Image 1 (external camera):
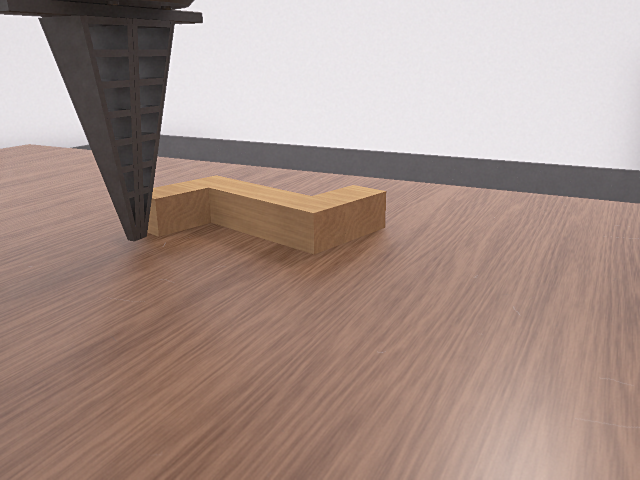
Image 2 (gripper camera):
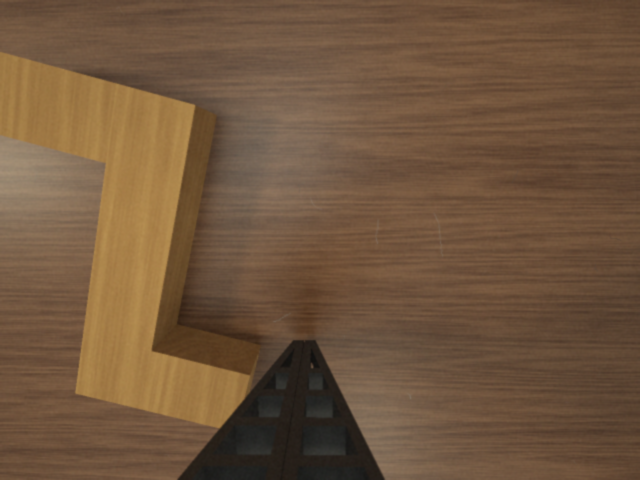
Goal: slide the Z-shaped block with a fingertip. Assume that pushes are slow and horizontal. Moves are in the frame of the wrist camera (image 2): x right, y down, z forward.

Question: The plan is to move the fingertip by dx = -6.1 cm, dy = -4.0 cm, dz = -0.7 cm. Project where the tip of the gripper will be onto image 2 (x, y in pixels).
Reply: [147, 249]

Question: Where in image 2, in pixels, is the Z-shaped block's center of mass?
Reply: [146, 254]

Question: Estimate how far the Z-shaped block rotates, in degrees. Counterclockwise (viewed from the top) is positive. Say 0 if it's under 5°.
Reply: 0

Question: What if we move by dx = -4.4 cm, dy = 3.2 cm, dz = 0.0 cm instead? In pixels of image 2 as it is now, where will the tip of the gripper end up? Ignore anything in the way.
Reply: [197, 422]
